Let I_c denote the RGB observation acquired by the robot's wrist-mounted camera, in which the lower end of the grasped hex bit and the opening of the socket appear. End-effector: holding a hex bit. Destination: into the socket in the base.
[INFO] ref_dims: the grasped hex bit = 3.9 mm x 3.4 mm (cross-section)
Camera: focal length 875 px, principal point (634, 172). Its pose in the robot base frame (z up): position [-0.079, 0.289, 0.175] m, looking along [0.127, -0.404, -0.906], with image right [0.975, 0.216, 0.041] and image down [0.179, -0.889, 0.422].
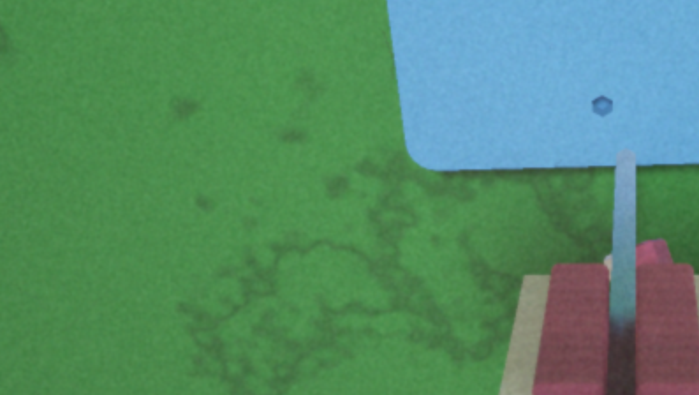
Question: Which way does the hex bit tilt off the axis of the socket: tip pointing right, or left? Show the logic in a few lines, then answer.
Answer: Tip at (626, 157)
50 mm back along its center line: (622, 327)
If it were straight, that would be at (638, 318)
The difference has a component of 16.4 px left
At about 7.86 px/mm, that's 16.4 / 7.86 = 2.1 mm
Its tail end leans asin(2.1 / 50) = 2° that way, so its tip points right
Final answer: Right
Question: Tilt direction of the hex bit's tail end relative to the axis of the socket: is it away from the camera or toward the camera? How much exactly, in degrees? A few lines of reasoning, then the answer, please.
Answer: If it were straight, the hex bit would be seen about 24° from end-on
It's seen about 26° from end-on
Its tail end leans 26 - 24 = 2° away from the camera, so its tip points toward the camera
Final answer: Away, 2°
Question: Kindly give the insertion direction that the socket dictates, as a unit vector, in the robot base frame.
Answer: [0.00, 0.00, -1.00]
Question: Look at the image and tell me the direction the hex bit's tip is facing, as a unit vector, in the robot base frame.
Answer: [0.03, 0.04, -1.00]
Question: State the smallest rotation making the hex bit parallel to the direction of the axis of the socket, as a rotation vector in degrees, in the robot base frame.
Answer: [-2, 2, 0]
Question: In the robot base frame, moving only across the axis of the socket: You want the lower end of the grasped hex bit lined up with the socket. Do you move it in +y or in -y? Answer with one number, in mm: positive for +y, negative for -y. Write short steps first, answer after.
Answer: Move right ≈ -3.9 mm, along [0.97, 0.25, 0.00]
Move away from the camera ≈ -2.3 mm, along [0.25, -0.97, 0.00]
y: -3.9 × 0.25 + -2.3 × -0.97 = 1.3 mm
Final answer: 1.3
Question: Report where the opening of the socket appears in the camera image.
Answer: (602, 106)
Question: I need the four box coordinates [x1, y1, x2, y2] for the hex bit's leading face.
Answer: [616, 148, 635, 166]
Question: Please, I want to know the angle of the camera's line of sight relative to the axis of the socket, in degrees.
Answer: 21°
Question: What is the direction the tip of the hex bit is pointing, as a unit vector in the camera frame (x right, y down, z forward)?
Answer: [0.00, -0.45, 0.89]
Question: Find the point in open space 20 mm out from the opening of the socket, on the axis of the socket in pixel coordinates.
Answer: (603, 146)
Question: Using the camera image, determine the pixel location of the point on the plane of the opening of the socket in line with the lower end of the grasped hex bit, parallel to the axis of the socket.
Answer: (622, 116)
